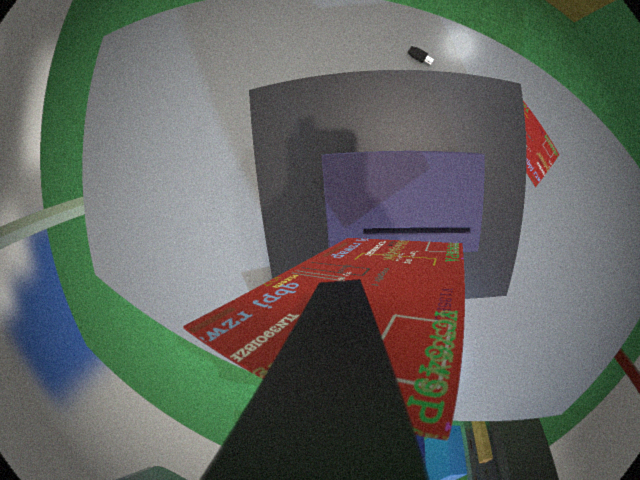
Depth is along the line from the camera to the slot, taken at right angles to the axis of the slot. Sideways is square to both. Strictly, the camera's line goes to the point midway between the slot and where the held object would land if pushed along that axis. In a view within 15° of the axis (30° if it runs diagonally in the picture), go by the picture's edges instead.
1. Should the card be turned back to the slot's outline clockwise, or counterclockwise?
clockwise
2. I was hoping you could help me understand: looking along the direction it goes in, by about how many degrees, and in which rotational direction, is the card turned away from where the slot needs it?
2° counterclockwise
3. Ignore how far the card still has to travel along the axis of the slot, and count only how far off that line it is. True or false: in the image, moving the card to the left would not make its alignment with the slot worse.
False
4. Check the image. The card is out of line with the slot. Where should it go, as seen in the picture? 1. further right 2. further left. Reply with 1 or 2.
1
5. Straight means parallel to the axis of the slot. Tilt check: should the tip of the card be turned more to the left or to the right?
left
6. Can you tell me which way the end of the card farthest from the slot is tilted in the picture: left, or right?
Left
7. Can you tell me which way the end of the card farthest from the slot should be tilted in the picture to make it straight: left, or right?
Right
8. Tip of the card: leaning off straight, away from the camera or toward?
Away
